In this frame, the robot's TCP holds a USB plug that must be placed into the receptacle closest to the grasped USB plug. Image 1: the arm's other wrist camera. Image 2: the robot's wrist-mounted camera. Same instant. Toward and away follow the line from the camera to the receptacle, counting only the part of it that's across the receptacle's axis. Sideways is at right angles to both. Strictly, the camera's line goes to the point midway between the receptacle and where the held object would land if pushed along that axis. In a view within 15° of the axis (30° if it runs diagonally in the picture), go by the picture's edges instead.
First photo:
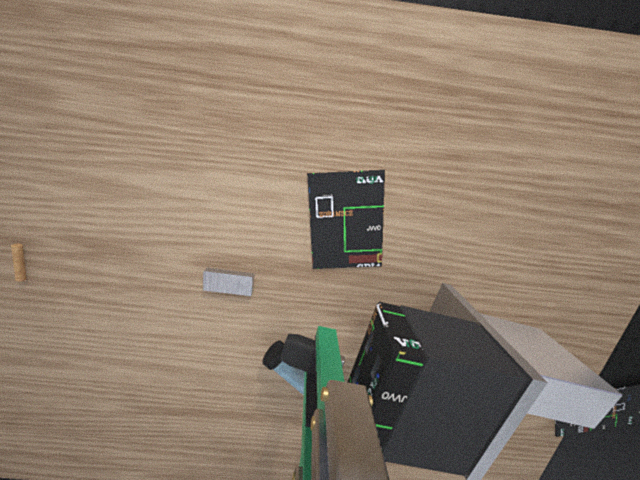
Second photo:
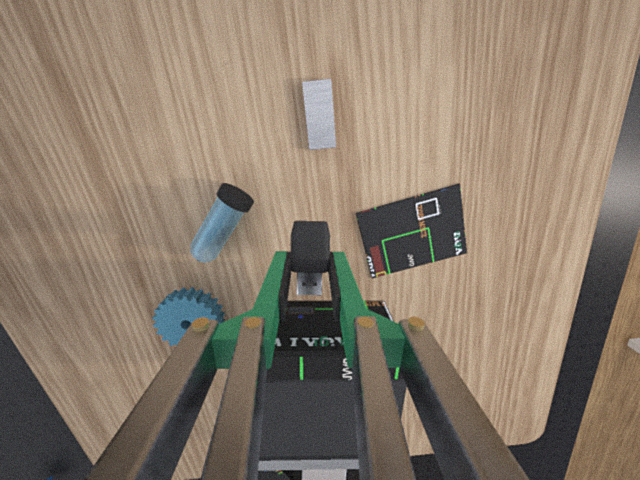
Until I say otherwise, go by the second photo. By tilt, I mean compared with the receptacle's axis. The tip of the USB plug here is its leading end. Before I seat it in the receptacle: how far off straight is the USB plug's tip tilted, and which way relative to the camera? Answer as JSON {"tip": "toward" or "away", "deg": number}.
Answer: {"tip": "toward", "deg": 10.3}

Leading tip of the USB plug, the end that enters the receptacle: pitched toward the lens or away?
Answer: Toward the lens

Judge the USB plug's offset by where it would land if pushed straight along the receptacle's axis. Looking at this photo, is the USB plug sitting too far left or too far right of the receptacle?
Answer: It's sitting too far right.

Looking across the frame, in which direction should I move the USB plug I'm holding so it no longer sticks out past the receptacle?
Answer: To the left.
